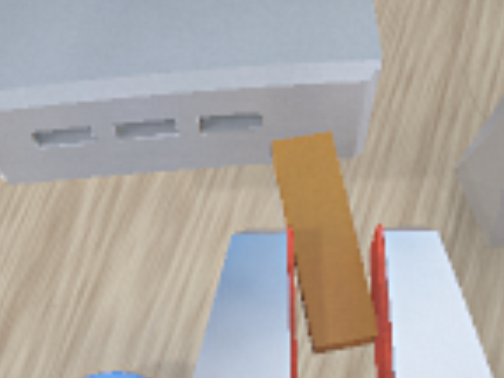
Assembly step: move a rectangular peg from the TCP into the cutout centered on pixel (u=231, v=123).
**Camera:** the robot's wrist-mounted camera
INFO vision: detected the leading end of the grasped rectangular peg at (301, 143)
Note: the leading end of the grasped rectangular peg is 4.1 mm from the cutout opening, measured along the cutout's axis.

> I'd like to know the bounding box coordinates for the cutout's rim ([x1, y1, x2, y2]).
[199, 113, 262, 133]
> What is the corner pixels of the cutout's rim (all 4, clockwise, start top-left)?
(199, 117), (261, 113), (262, 129), (202, 133)
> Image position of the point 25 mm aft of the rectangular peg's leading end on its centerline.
(338, 312)
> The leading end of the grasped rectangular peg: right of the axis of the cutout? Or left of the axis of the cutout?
Right
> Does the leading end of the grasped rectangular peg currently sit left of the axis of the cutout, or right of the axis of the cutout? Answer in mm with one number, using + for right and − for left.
9.6
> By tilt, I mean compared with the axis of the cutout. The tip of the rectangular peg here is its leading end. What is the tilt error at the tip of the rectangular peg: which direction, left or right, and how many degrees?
Left, 7°
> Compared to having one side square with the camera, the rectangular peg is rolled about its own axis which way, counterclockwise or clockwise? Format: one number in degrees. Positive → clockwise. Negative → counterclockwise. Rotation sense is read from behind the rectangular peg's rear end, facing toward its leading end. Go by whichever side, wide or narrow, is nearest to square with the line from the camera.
7
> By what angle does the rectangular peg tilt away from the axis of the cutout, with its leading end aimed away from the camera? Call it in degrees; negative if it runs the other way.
0
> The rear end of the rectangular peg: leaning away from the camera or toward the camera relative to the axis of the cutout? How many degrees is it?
0 degrees
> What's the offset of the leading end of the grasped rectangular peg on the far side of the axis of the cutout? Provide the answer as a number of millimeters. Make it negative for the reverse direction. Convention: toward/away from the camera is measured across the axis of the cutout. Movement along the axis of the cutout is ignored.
-0.2
